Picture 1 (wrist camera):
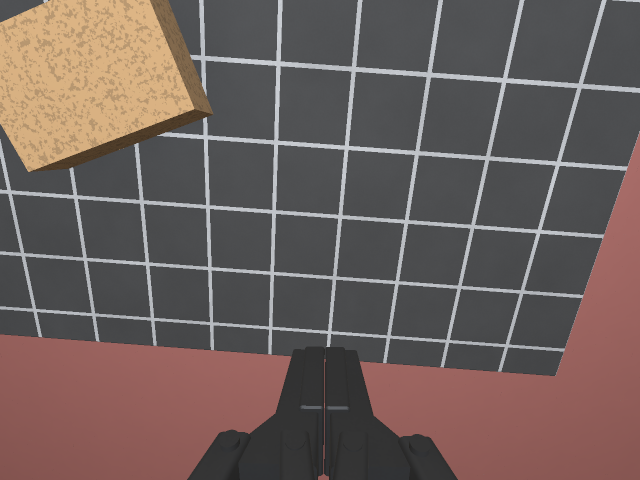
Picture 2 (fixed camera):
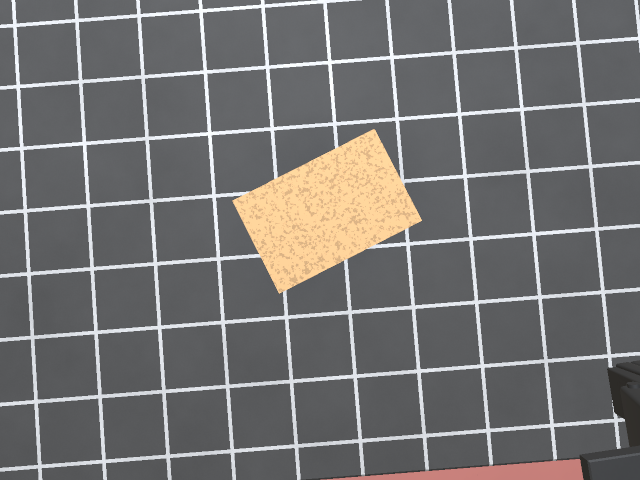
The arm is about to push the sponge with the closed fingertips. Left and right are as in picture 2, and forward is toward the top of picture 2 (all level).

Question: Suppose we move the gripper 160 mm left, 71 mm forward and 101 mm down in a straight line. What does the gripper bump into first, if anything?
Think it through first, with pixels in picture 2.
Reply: Path of the gripper's tip: (633, 387) to (302, 244)
Height above the table: 111 mm to 10 mm
After 165 mm, a finger hits the sponge at (344, 247).
Answer: The sponge
